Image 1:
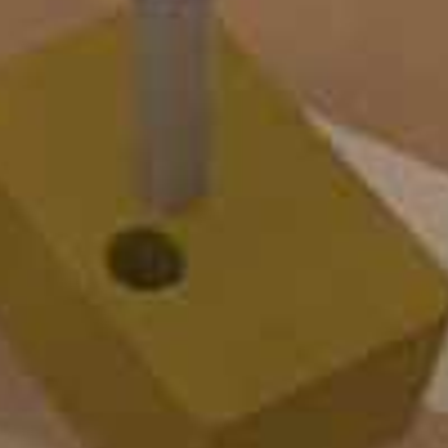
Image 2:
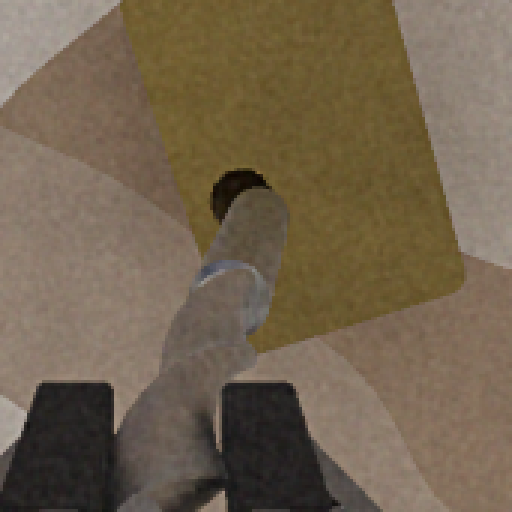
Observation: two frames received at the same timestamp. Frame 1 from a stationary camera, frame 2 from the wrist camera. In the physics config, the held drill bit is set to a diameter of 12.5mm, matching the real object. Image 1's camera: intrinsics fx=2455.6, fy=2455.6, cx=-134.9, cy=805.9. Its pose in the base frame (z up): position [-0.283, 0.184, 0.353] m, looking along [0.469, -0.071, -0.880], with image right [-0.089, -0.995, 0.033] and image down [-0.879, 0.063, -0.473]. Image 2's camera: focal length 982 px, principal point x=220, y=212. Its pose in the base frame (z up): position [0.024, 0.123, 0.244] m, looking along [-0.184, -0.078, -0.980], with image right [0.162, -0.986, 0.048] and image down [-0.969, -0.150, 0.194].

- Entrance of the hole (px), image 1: x=146, y=258
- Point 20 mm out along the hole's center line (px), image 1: x=162, y=175
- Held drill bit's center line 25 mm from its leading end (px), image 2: x=247, y=249
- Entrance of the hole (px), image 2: x=241, y=200
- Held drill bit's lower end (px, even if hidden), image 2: x=259, y=216
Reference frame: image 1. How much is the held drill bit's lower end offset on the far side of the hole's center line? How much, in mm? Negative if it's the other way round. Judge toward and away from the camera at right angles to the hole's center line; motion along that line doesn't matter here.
0.8
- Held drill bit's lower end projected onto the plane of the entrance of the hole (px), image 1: x=160, y=257
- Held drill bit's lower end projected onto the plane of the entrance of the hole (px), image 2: x=253, y=201
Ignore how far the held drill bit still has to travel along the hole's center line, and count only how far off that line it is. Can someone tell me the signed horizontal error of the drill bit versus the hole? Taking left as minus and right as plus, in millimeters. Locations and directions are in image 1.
+2.3 mm
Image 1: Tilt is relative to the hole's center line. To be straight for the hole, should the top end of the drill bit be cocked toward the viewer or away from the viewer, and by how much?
Away from the viewer, 7°
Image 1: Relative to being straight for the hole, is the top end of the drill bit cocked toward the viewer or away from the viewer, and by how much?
Toward the viewer, 7°
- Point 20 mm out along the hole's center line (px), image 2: x=248, y=218
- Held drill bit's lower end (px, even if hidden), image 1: x=174, y=190
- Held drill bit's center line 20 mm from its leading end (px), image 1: x=173, y=110
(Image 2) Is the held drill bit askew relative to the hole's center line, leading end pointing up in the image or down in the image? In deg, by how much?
Up, 2 degrees
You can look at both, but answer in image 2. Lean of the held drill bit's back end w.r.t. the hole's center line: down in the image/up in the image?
Down
